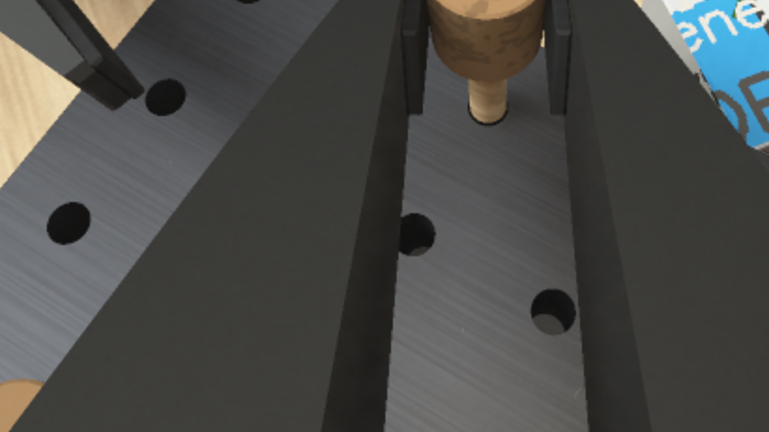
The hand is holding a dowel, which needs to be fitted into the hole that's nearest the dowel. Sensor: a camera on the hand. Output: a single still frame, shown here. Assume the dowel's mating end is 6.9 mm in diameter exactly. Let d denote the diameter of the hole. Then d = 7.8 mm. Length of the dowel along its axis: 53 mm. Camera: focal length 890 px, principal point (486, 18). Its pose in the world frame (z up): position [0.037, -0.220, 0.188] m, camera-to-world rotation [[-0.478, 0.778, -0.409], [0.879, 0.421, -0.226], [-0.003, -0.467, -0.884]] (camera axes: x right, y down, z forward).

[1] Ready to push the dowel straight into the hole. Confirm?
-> Yes. It's lined up and straight, so slide it straight in.
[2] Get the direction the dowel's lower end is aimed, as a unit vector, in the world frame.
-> [0.00, 0.00, -1.00]
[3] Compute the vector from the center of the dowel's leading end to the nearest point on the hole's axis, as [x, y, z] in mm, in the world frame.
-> [0.2, 0.1, 0.0]
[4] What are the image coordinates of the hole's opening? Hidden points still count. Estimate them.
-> (488, 107)
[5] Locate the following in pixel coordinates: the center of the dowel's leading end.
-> (488, 105)
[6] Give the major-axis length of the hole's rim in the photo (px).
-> 41
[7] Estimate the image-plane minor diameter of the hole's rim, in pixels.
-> 37
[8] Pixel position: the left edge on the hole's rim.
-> (467, 107)
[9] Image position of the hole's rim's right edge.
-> (508, 107)
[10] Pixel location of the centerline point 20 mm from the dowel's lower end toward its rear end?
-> (487, 61)
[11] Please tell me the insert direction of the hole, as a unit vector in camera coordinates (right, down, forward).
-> [0.00, 0.47, 0.88]
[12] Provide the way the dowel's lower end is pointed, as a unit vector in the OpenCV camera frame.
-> [0.01, 0.47, 0.88]
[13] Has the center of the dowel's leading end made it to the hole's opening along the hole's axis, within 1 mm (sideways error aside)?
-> yes
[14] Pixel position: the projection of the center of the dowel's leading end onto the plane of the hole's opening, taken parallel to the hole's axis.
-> (488, 106)
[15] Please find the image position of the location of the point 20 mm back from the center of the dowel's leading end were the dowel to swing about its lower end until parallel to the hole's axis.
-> (487, 61)
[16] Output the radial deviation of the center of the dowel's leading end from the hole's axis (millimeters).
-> 0.2
